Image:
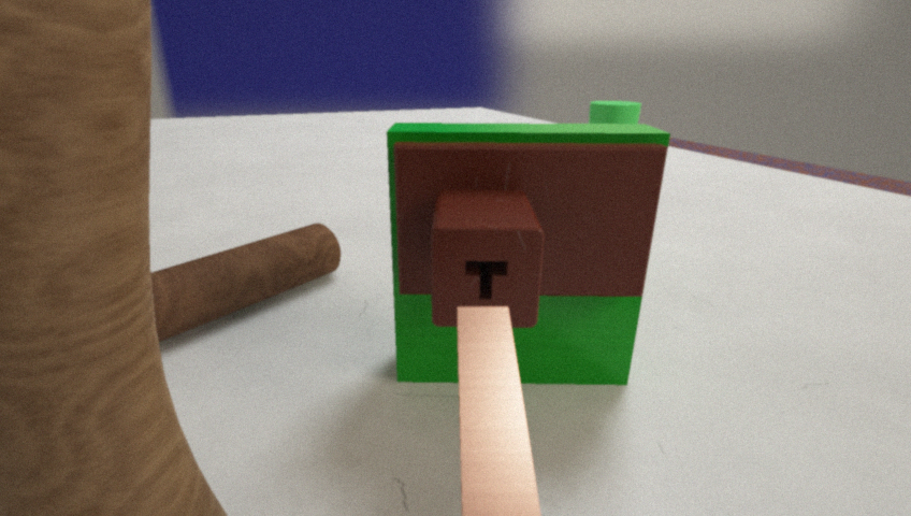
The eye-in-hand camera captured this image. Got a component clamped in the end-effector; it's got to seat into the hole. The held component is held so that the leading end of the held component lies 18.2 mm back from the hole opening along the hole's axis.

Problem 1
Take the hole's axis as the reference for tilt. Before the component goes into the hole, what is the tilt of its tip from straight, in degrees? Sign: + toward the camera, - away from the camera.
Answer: +12°
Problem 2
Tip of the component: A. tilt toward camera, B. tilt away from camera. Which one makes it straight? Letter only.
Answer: B
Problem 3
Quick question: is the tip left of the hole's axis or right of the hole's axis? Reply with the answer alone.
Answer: Left
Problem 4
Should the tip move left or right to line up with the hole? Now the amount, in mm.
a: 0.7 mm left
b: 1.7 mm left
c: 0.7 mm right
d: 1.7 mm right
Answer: d
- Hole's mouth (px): [486, 280]
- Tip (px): [481, 324]
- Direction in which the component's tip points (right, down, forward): [0.00, -0.57, 0.82]
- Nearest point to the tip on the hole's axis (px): [491, 325]
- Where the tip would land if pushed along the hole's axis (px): [477, 279]
